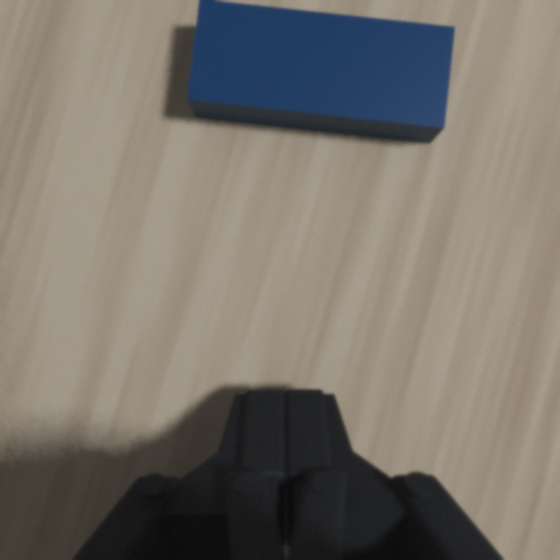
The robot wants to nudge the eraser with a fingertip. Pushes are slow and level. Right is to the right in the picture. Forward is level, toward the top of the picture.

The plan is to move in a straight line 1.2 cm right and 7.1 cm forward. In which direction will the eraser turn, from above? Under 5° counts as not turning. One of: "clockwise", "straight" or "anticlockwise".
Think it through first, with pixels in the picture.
The push goes from (285, 424) to (340, 90).
In the picture, it goes mostly up.
The center of mass is at (319, 74).
The push's line passes right of the center of mass.
Pushing up, right of the center of mass, turns it counterclockwise.
Answer: anticlockwise
